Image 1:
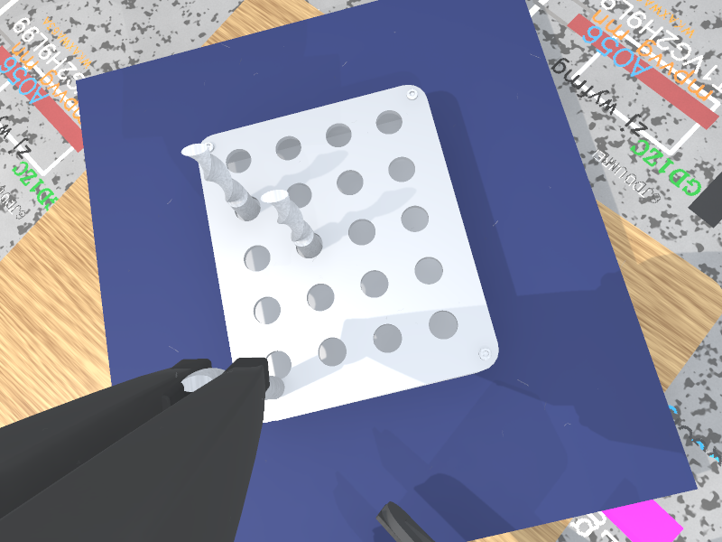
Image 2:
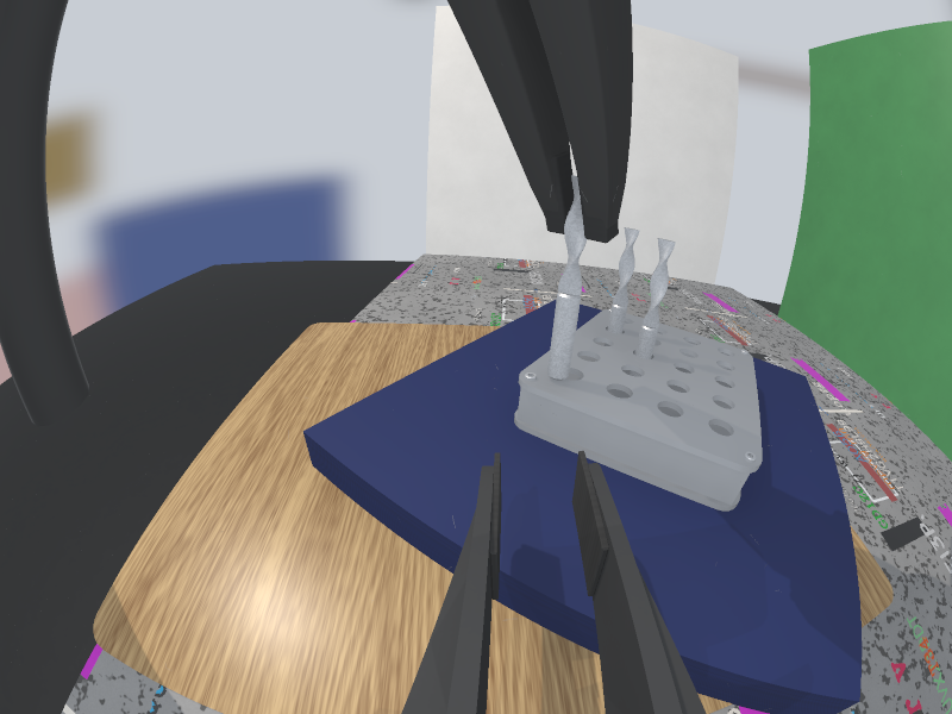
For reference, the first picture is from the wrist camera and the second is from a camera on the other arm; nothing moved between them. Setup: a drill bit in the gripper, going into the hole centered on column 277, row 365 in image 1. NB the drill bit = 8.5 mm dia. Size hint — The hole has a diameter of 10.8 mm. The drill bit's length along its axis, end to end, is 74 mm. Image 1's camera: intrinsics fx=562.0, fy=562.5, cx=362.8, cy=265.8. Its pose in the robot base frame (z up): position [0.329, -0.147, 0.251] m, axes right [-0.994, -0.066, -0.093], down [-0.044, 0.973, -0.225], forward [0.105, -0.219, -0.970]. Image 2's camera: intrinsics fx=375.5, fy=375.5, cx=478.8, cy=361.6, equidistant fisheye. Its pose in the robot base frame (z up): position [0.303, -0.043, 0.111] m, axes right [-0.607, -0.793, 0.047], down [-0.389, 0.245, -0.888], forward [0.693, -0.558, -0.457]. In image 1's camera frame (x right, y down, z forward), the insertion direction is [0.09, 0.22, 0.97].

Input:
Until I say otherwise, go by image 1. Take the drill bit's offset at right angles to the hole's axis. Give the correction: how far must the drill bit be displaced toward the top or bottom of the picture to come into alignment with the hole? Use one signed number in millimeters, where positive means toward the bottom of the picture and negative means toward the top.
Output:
-8 mm

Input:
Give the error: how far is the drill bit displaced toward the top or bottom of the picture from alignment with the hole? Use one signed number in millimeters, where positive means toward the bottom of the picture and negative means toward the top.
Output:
+8 mm
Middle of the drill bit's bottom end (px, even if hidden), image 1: (273, 387)
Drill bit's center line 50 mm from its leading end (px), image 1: (229, 385)
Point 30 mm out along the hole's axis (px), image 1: (255, 360)
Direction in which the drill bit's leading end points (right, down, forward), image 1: [0.10, 0.22, 0.97]
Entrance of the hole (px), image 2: (570, 373)
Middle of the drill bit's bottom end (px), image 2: (557, 375)
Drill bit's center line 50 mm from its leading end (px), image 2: (574, 247)
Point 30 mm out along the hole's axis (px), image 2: (582, 303)
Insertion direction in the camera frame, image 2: [-0.05, 0.89, 0.46]
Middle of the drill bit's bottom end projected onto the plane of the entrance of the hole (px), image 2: (556, 379)
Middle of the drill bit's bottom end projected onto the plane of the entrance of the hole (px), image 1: (274, 388)
